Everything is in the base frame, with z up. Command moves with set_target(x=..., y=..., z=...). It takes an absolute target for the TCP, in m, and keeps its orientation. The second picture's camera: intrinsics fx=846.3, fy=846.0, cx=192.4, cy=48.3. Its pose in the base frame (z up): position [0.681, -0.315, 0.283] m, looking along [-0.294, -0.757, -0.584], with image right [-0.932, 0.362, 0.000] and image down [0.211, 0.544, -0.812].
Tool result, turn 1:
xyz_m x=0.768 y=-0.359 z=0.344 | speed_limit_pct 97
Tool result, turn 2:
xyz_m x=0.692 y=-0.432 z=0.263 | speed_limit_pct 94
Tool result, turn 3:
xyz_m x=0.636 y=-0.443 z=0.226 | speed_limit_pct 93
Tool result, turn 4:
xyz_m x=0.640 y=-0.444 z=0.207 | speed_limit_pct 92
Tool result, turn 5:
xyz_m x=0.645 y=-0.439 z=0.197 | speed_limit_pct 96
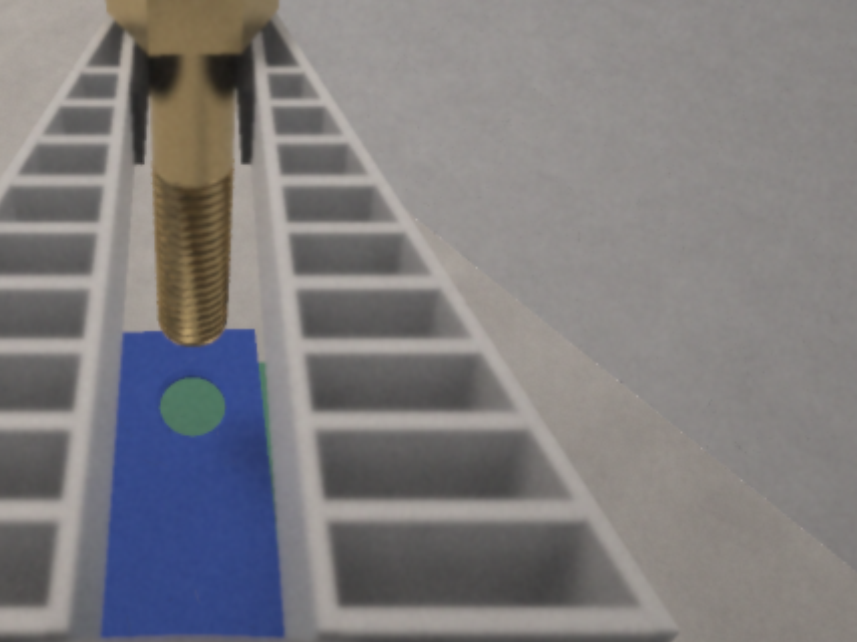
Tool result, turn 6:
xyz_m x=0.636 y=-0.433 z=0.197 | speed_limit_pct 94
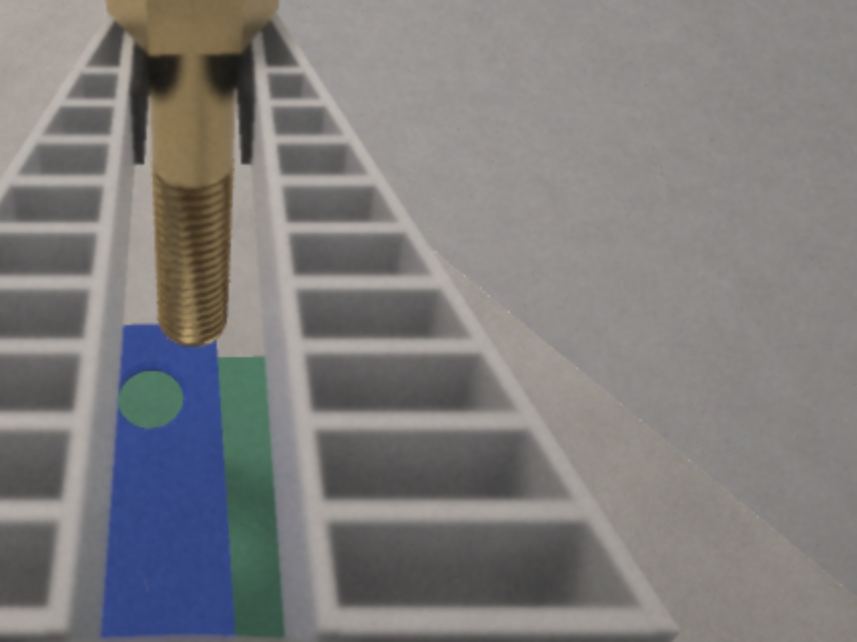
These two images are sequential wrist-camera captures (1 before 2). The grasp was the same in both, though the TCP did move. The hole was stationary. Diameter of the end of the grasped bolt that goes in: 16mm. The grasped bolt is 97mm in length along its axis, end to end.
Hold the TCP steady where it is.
set_target(x=0.636, y=-0.433, z=0.197)
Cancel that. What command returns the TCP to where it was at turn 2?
set_target(x=0.692, y=-0.432, z=0.263)
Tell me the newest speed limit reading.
94%
